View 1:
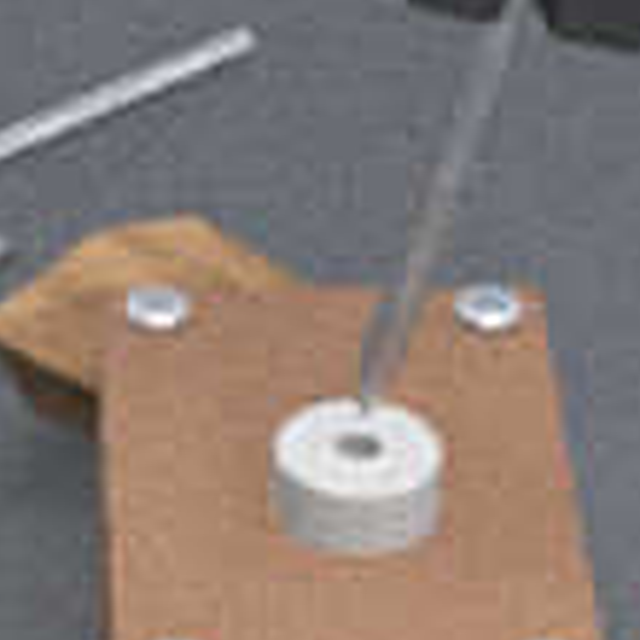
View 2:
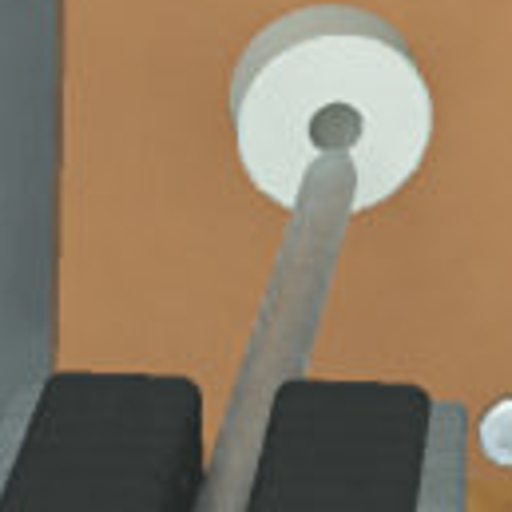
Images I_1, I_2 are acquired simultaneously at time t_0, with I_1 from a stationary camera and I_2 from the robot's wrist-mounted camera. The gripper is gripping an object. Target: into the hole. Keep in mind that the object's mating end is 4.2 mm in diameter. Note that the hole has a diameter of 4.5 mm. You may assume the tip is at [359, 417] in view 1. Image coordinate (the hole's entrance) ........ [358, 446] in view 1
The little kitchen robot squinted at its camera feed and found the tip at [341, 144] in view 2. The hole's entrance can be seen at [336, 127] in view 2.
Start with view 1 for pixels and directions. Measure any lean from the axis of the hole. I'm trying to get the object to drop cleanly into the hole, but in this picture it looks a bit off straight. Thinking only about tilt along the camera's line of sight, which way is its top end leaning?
Away from the camera

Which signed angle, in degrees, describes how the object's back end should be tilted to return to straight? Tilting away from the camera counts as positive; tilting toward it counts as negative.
-2°

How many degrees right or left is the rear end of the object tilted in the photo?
15° right.
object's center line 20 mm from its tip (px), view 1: [422, 244]
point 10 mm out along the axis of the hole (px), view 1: [362, 358]
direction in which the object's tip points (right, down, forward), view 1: [-0.25, 0.84, 0.48]
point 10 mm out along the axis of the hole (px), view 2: [353, 181]
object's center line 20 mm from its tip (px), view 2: [305, 263]
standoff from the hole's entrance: 3.2 mm
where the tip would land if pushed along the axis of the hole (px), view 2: [336, 127]
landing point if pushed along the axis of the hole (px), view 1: [358, 446]
